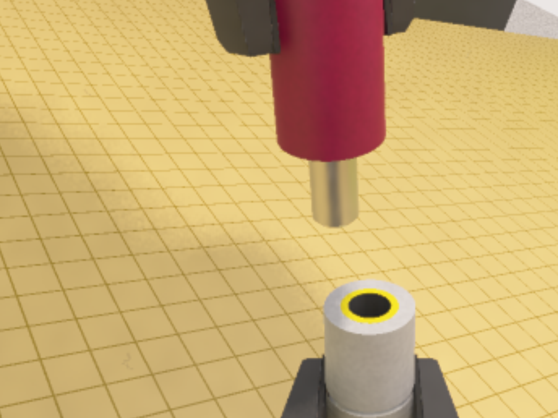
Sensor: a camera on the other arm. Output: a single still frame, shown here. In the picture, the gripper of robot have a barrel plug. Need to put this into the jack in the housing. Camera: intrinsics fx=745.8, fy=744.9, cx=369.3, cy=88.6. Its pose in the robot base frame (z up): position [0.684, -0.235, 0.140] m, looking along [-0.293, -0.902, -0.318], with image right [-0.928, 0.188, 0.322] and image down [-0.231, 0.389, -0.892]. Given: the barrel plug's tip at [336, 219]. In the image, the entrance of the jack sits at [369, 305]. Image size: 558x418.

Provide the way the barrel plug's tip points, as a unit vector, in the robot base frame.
[-0.35, 0.01, -0.94]

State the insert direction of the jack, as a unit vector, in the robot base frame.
[-0.31, 0.08, -0.95]

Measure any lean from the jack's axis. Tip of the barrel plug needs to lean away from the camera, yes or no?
No

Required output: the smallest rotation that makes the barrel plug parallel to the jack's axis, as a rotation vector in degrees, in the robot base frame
[4, -2, -2]

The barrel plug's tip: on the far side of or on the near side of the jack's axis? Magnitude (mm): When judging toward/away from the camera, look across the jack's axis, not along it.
near side, 6.8 mm

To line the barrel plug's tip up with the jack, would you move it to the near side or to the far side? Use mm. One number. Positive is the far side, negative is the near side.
+6.8

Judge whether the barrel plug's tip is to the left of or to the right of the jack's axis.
left

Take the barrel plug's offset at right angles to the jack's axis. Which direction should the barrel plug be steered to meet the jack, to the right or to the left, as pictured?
It should be steered to the right.

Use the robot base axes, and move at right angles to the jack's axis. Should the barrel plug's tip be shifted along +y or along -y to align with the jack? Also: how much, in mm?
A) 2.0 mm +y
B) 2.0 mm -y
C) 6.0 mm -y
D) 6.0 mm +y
C

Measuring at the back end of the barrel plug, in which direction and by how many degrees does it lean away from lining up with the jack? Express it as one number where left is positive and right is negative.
+2°
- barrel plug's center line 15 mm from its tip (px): [329, 102]
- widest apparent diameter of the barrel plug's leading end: 33 px
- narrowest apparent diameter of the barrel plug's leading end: 18 px
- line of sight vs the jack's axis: 55 degrees
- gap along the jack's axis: 16.6 mm
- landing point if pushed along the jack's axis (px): [338, 338]
